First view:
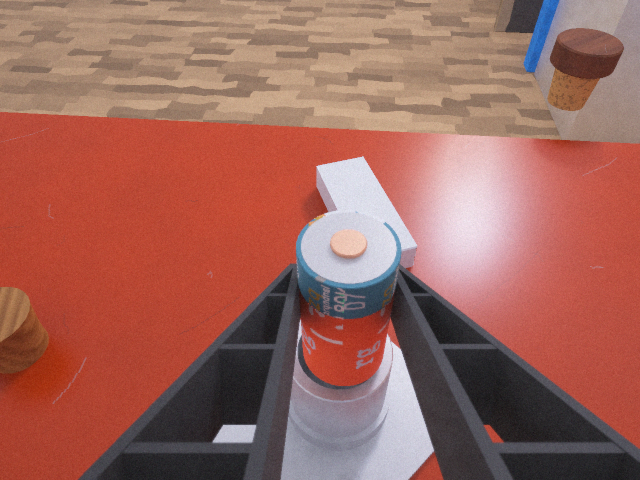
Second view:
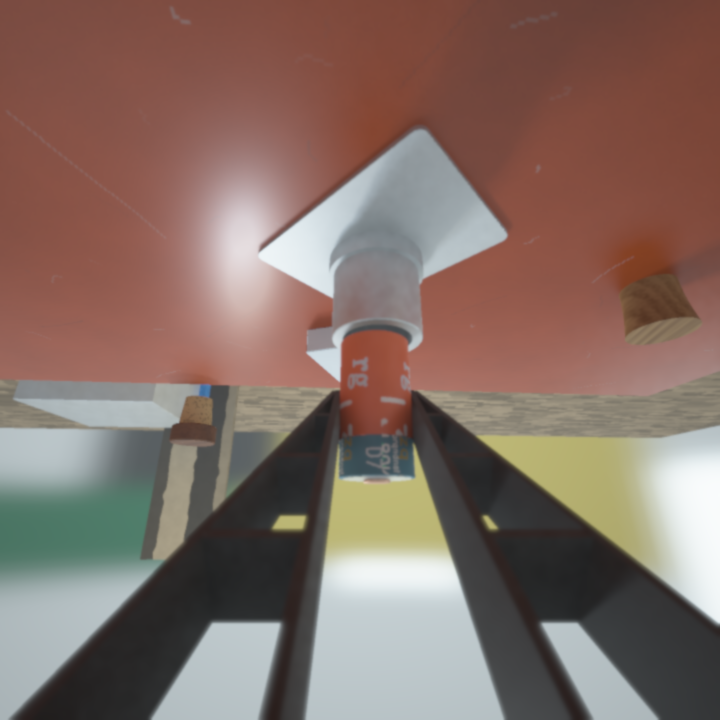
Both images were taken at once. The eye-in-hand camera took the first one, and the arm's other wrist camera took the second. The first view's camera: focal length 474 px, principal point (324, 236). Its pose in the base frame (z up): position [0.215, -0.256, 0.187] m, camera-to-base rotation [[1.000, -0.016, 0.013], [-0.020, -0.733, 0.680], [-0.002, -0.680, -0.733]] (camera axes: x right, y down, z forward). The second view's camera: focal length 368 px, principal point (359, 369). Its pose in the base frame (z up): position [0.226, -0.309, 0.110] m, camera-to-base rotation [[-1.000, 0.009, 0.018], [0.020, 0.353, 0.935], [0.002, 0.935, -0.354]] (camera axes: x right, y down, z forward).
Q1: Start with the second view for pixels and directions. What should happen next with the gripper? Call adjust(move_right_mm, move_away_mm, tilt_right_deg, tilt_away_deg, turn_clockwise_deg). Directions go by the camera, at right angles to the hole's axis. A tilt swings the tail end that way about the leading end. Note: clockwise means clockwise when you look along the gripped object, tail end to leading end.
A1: adjust(1.2, 0.8, 0, 0, 0)
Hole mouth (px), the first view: (339, 349)
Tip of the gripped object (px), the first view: (343, 348)
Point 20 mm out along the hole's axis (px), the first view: (340, 315)
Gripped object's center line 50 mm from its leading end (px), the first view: (348, 245)
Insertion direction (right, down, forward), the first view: [0.00, 0.68, 0.73]
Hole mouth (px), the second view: (377, 340)
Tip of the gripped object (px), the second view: (374, 344)
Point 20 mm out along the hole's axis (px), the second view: (378, 389)
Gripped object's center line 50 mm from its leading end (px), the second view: (376, 479)
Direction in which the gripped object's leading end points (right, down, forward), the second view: [0.00, -0.94, 0.35]
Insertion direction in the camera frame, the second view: [0.00, -0.94, 0.35]
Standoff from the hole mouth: 2 mm
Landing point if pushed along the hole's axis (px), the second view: (374, 339)
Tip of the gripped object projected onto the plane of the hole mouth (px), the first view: (343, 351)
